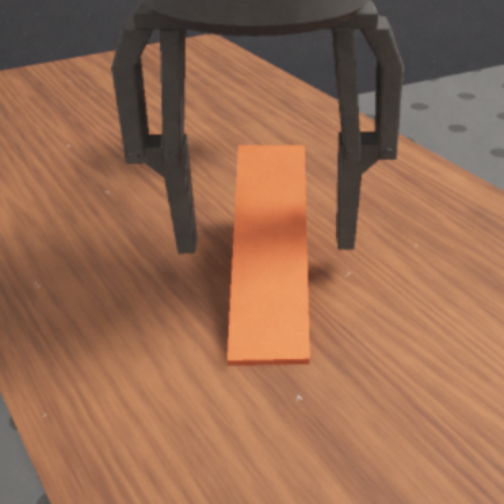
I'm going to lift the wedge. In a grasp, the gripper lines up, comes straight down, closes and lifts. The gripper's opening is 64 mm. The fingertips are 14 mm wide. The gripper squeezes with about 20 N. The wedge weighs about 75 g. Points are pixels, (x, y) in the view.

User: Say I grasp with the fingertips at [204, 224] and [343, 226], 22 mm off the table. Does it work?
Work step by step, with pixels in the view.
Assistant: Way in: clear.
The fingers overlap it by 10 mm from their tips.
Width at the pads: 32 mm
Once gripped, the pads press on it head-on.
Weight: about 75 g
Center of mass: [271, 237], 1 mm horizontally from the middle of where it's gripped
The pads can hold that.
Answer: Yes.
